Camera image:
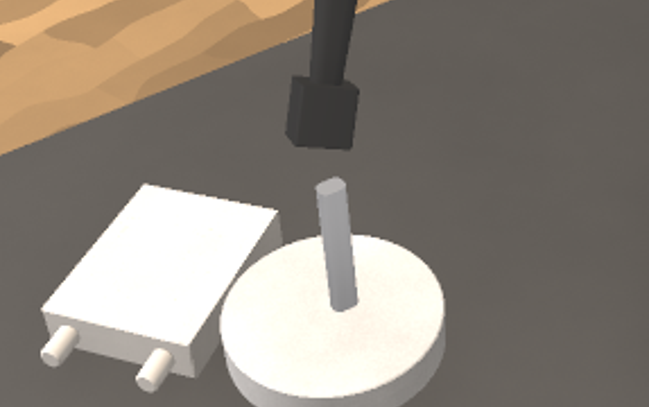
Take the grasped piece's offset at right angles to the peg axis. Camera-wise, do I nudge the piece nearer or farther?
farther

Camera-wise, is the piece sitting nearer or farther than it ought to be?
nearer

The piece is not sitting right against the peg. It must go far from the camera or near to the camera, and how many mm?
Far from the camera, by 5.1 mm.

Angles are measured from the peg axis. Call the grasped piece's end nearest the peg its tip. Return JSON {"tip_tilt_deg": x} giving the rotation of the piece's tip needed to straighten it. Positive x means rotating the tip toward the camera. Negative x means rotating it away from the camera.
{"tip_tilt_deg": -23}

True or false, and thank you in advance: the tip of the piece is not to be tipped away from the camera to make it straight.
False

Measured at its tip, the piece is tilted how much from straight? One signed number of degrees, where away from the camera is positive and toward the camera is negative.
-23°

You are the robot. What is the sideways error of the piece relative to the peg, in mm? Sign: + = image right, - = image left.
-1.7 mm

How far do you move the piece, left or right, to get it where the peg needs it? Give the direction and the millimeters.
1.7 mm right

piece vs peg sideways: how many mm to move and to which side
1.7 mm, right

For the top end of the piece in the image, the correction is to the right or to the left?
left

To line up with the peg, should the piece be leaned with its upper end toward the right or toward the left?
Its upper end should be leaned toward the left.

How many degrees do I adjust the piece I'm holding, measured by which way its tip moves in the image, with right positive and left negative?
14°
